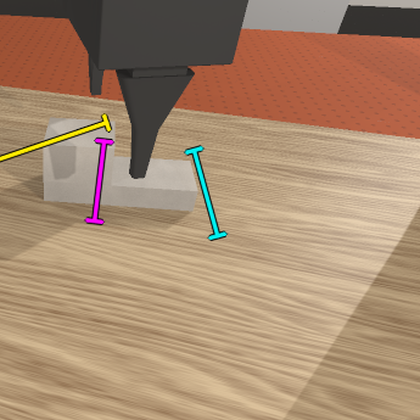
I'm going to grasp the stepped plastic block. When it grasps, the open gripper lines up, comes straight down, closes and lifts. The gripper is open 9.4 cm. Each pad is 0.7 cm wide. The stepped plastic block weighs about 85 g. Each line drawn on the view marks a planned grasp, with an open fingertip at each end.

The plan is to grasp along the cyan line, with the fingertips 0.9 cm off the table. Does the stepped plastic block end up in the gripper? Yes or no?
No
